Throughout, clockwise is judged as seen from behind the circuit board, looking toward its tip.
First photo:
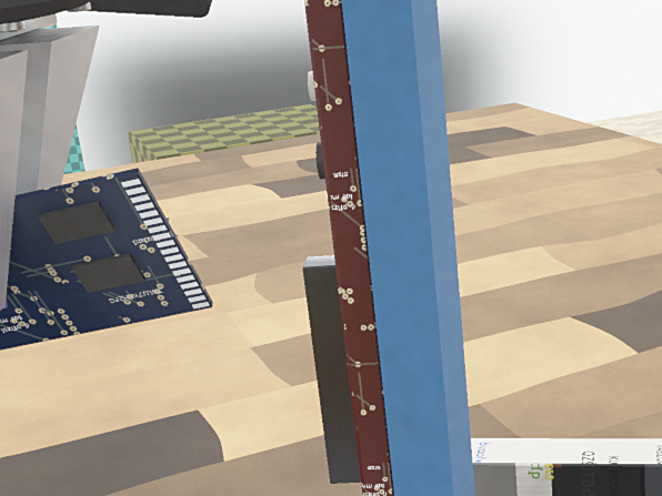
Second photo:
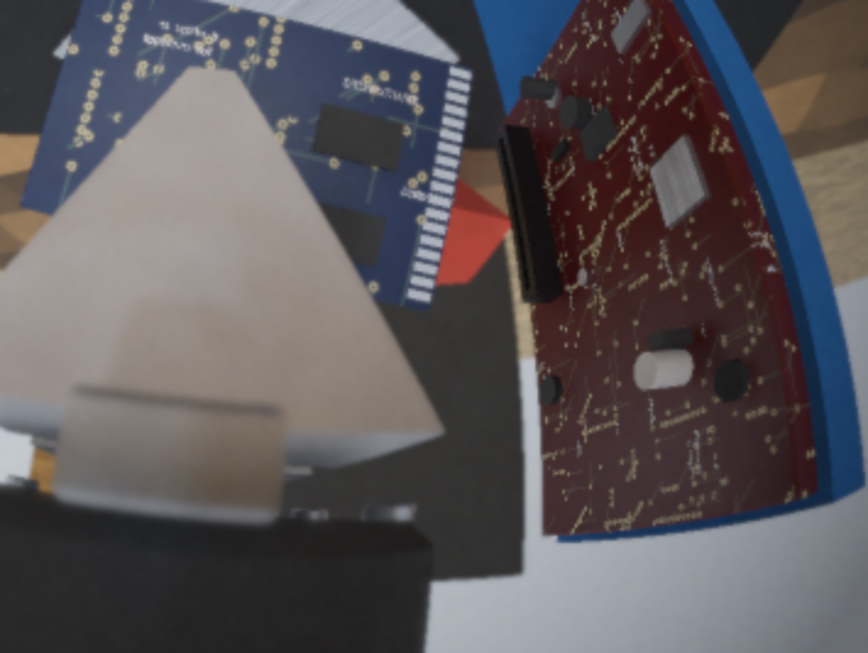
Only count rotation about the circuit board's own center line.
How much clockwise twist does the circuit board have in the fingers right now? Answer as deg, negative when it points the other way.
+24

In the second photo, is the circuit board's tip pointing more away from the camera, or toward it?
away

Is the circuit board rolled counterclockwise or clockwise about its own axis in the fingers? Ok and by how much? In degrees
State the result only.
clockwise, 24°
